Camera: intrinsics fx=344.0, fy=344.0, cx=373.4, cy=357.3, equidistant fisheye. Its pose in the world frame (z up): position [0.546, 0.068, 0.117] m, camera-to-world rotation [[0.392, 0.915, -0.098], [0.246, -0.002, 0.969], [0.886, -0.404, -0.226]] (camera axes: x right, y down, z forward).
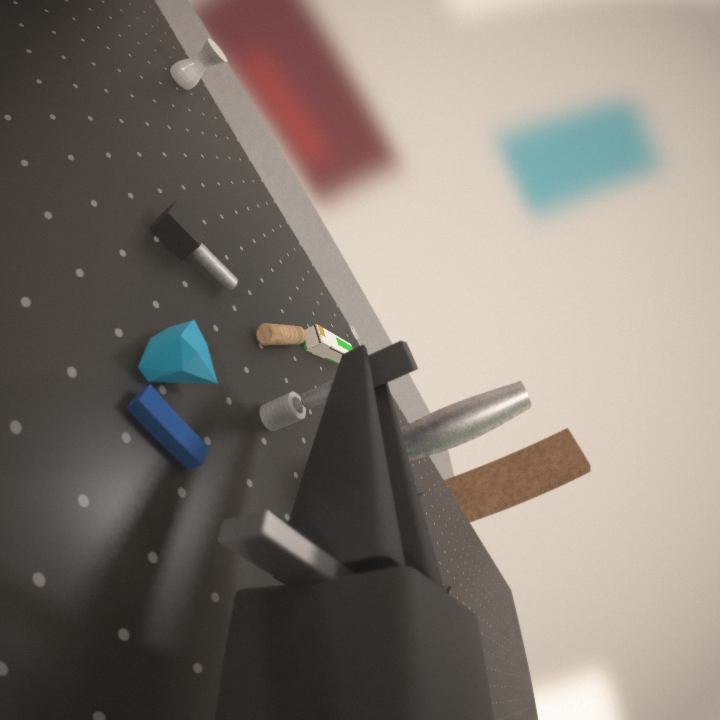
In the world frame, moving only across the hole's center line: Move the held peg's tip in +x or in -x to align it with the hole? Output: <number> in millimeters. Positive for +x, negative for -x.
0.0
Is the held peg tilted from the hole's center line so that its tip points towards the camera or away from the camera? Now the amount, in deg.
0 deg
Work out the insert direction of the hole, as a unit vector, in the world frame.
[0.00, 0.00, -1.00]
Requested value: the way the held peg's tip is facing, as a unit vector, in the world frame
[0.00, 0.00, -1.00]
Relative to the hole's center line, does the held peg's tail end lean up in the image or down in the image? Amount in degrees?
0 deg
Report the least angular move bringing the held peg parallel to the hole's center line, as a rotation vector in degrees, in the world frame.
[0, 0, 0]
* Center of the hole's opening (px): [297, 405]
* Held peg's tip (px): [304, 402]
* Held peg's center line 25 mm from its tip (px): [341, 385]
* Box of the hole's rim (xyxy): [292, 396, 303, 413]
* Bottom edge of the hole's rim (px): [301, 413]
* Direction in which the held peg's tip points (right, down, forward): [-0.89, 0.40, 0.23]
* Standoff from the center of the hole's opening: 4.5 mm
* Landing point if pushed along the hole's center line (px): [297, 404]
